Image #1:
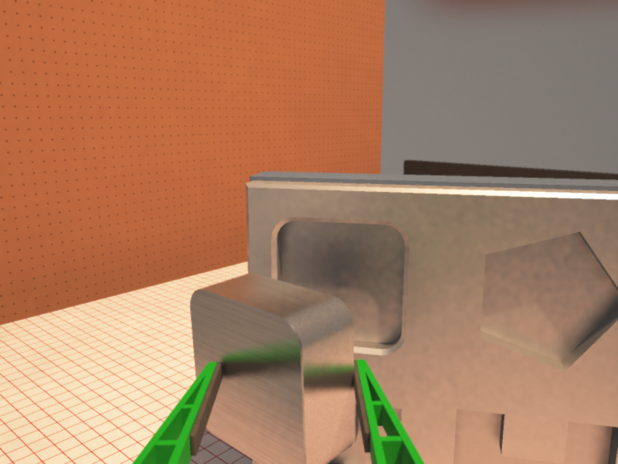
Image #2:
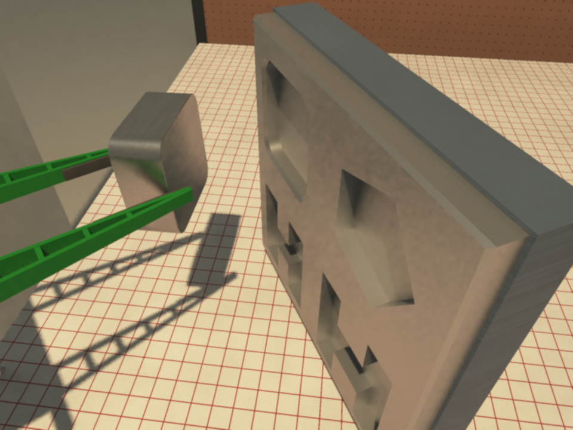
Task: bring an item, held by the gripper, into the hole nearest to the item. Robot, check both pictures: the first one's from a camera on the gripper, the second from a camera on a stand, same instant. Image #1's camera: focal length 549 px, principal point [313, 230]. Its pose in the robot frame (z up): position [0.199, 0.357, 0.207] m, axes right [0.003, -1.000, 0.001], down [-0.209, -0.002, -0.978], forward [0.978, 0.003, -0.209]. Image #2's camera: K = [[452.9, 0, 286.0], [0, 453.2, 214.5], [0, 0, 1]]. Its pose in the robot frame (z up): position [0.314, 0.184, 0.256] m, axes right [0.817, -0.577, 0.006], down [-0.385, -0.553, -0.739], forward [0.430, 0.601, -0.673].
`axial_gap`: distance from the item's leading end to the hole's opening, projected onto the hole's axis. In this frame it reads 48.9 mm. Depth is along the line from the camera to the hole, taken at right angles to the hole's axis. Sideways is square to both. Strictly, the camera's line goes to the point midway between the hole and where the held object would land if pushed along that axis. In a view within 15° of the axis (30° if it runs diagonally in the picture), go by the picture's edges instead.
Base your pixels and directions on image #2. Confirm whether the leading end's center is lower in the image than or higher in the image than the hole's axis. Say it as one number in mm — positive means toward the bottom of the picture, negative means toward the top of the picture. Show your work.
Leading end at [188, 163], hole at [283, 131]
Gap along the axis ≈ 48.9 mm
Pushed straight in, it lands at [278, 143]
Its miss has a component of 10.7 px toward the bottom of the picture
Scale that way ≈ 1.95 px/mm
Offset = 10.7 / 1.95 = 5.5 mm
Answer: +5.5
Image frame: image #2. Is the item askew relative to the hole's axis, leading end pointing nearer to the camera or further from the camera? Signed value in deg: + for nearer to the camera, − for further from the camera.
+27
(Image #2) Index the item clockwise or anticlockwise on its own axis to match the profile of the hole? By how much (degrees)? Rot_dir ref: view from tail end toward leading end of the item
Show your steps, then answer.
Across its leading end, its midline runs from [178, 114] to [196, 205]
Matched to the hole, that would run from [177, 114] to [196, 204]
So it's rolled about 1° anticlockwise
Answer: Clockwise, 1°
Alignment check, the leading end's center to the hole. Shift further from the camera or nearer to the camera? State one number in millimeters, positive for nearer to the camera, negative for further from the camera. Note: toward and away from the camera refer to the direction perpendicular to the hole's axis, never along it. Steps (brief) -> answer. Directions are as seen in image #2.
Image #2: leading end at [188, 163], hole at [283, 131]
Image #1: leading end at [294, 356], hole at [337, 286]
Let g be the gap along the axis, d the offset away from image #2's camera, and s the offset downward in image #2
s ≈ 5.5 mm
In image #2 it looks 50.1 mm out along the axis: 0.95 g + 0.32 d = 50.1
In image #1 it looks 29.4 mm out along the axis: 0.35 g + 0.84 d + 0.42 s = 29.4
Solving: g = 48.7 mm, d = 12.0 mm
Answer: +12.0
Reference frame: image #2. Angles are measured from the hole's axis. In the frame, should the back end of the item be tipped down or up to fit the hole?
down
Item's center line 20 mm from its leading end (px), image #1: [251, 377]
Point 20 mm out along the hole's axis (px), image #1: [328, 301]
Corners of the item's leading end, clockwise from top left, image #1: [240, 268], [354, 300], [355, 456], [248, 400]
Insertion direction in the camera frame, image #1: [0.22, -0.20, 0.95]
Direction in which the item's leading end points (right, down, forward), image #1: [0.68, -0.18, 0.71]
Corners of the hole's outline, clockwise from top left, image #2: [262, 56], [308, 106], [303, 206], [265, 148]
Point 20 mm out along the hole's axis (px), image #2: [245, 139]
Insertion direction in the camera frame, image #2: [0.92, -0.25, 0.29]
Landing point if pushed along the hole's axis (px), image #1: [322, 310]
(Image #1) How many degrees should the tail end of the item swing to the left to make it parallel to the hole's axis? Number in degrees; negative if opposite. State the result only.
-25
